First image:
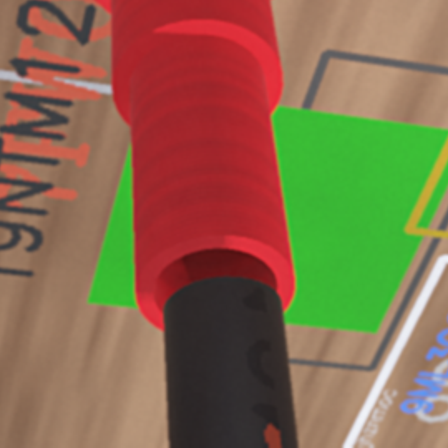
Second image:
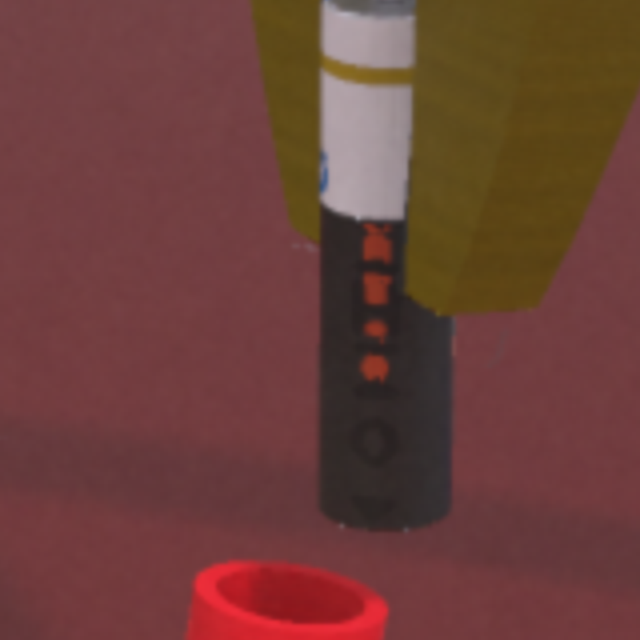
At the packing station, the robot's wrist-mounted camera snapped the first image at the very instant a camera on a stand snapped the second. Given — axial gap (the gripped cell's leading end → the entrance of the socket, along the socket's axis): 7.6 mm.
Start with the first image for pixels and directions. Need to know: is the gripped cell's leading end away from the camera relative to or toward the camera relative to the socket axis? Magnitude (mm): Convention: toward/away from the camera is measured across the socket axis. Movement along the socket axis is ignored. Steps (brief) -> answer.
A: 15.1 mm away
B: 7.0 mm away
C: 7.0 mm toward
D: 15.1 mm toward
The first image: leading end at [222, 305], socket at [215, 290]
The second image: leading end at [384, 509], socket at [290, 596]
Let g be the gap along the axis, d the offset away from the first image's camera, and s the offset to the right in the first image
s ≈ 0.5 mm
In the first image it looks 1.3 mm out along the axis: 0.76 g + 0.65 d = 1.3
In the second image it looks 8.3 mm out along the axis: 0.93 g - 0.19 d - 0.3 s = 8.3
Solving: g = 7.7 mm, d = -7.0 mm
Final answer: C

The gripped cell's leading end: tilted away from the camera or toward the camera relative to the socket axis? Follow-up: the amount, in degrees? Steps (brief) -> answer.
Leading end at [222, 305]
10 mm back along its center line: [230, 411]
If it were straight, that would be at [231, 401]
The difference has a component of 10.9 px away from the camera
At about 7.35 px/mm, that's 10.9 / 7.35 = 1.5 mm
Its back end leans asin(1.5 / 10) = 9° that way, so its leading end points toward the camera
Final answer: Toward, 9°

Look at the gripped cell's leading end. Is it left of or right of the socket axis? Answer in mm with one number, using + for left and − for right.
-0.5
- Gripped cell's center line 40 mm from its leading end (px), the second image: [391, 44]
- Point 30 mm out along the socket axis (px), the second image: [346, 251]
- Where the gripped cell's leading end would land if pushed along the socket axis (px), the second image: [369, 594]
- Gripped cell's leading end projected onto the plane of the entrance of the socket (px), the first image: [216, 240]
